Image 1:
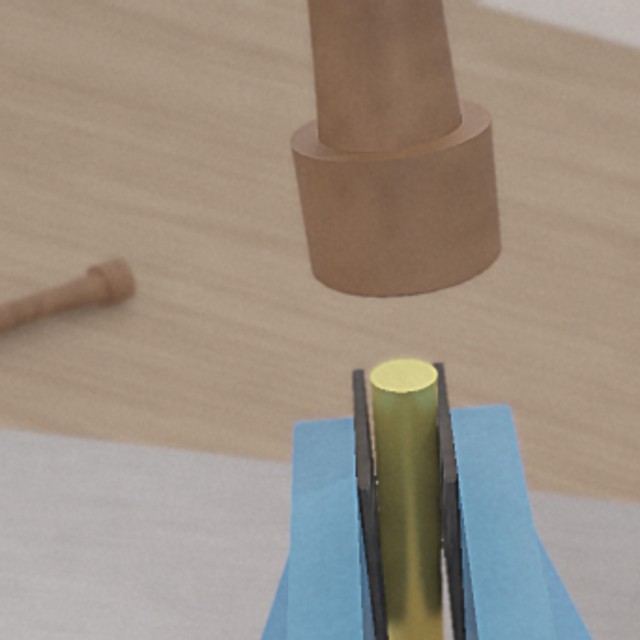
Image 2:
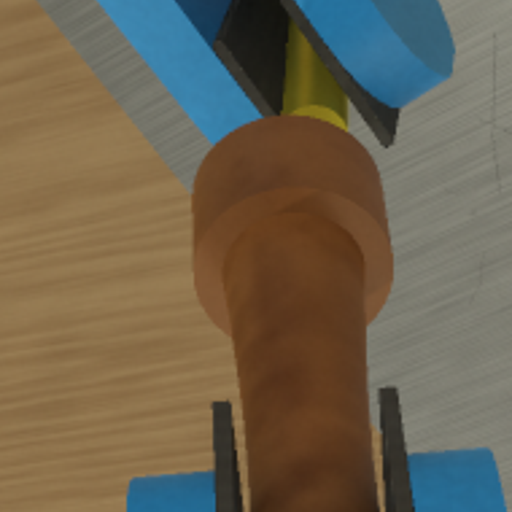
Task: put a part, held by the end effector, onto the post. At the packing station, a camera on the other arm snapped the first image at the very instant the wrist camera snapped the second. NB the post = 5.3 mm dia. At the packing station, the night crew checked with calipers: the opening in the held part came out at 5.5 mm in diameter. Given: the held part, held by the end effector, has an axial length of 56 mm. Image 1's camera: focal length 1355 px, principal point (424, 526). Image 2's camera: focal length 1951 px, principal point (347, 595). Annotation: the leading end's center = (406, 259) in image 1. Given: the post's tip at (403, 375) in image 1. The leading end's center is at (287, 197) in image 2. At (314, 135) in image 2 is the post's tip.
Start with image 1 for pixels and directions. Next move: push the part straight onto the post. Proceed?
Not yet. Swing the part's back end 4° right and 2° toward the camera, pivoting on its leading end. Move the part 0.6 mm left and 2.0 mm away from the camera. Then slide it straight on.

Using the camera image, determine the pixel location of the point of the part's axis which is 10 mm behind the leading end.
(389, 123)

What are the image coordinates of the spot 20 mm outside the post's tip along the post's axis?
(391, 123)

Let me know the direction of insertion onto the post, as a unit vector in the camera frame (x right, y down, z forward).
[0.03, 0.82, 0.58]

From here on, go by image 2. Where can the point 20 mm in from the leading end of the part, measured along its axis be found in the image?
(301, 364)

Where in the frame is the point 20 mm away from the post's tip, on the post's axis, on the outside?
(305, 287)

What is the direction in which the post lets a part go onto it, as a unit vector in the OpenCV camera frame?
[0.02, -0.70, 0.71]

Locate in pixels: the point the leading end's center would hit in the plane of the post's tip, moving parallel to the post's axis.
(292, 120)

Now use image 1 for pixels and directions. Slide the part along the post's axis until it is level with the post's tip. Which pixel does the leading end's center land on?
(412, 387)

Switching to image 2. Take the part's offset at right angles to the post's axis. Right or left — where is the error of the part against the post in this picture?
Left

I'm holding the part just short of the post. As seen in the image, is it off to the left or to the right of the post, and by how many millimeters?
To the left, 1.7 mm
